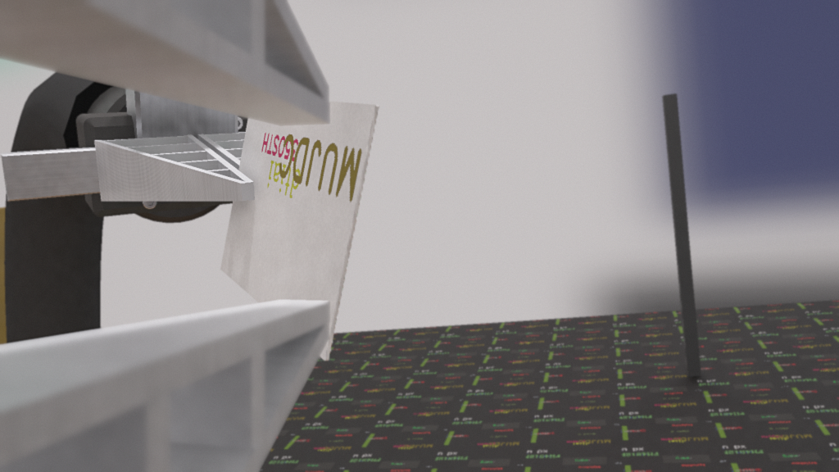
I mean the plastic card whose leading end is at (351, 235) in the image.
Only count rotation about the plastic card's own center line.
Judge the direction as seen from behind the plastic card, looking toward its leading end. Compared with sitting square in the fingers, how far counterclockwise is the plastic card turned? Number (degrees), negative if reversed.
15
